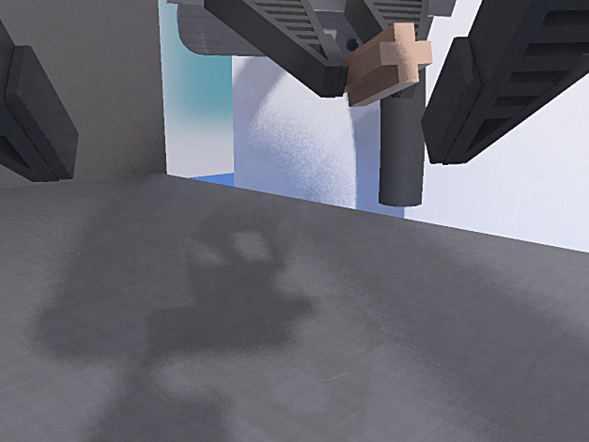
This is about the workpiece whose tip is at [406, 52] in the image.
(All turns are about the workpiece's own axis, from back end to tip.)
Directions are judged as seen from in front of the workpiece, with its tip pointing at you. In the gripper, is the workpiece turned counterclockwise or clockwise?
Counterclockwise
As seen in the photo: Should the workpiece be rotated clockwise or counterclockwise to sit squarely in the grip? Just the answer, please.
Clockwise
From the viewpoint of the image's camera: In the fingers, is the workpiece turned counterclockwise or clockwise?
Counterclockwise
